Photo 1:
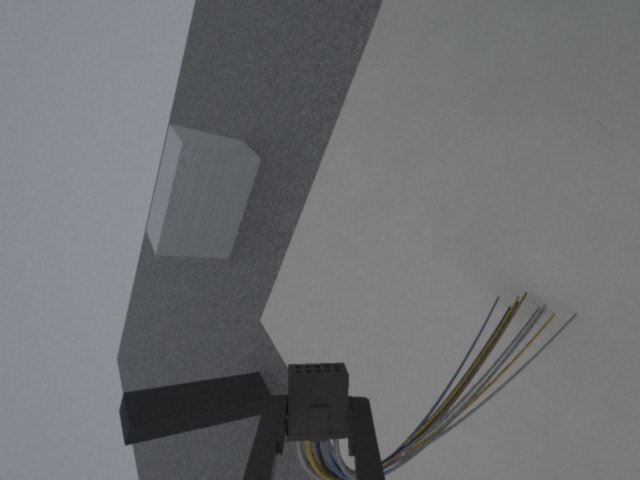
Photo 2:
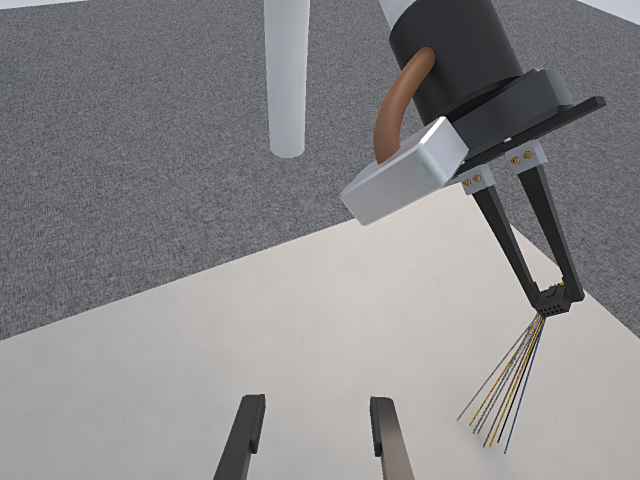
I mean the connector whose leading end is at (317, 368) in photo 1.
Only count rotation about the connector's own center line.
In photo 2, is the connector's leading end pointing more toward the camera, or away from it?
toward
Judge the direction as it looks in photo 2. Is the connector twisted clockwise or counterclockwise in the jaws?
counterclockwise
